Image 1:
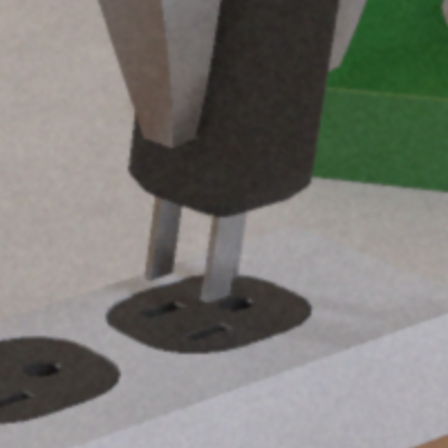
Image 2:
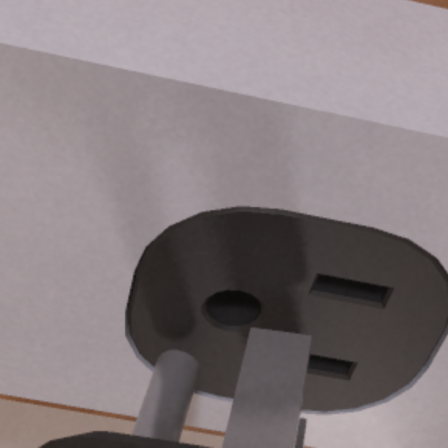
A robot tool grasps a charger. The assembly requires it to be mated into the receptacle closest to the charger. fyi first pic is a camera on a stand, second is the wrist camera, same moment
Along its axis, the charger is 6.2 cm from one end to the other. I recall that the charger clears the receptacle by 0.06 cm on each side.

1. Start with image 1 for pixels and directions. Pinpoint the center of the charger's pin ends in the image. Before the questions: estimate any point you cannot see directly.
[204, 282]
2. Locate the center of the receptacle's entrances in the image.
[208, 312]
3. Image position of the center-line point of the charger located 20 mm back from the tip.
[219, 174]
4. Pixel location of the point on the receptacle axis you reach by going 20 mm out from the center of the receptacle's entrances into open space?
[205, 204]
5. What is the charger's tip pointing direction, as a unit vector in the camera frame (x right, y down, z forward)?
[-0.09, 0.90, 0.43]
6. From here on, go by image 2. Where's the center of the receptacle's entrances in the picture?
[287, 321]
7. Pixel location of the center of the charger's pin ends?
[232, 369]
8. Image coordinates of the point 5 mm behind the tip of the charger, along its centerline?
[223, 407]
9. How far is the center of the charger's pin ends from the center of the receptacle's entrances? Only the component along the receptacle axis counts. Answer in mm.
2.4 mm
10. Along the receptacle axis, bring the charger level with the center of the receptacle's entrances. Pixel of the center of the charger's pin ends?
[234, 351]
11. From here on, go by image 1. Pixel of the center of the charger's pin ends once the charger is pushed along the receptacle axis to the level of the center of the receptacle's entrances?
[204, 295]
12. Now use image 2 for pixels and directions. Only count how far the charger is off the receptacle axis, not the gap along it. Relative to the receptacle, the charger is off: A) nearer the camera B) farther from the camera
B
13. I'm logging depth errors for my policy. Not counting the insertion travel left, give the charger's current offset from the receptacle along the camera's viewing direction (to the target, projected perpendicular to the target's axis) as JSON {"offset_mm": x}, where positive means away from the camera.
{"offset_mm": 5.5}
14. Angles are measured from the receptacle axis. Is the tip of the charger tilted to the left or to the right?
The tip is tilted to the right.
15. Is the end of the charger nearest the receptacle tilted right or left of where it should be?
right
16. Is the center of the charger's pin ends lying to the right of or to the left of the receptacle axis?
Left
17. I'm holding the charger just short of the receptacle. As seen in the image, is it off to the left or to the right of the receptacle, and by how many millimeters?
To the left, 5.6 mm
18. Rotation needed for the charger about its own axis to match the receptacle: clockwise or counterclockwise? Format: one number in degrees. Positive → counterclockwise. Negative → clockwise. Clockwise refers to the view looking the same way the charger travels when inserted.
-13.1
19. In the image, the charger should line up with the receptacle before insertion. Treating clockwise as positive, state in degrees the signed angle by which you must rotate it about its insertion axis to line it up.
+13.1°
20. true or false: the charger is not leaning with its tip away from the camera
false
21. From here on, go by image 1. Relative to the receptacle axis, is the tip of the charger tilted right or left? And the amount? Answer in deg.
9.1° left
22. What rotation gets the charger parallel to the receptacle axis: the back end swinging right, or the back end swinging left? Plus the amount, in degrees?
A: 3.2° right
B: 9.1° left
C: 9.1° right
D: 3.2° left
B
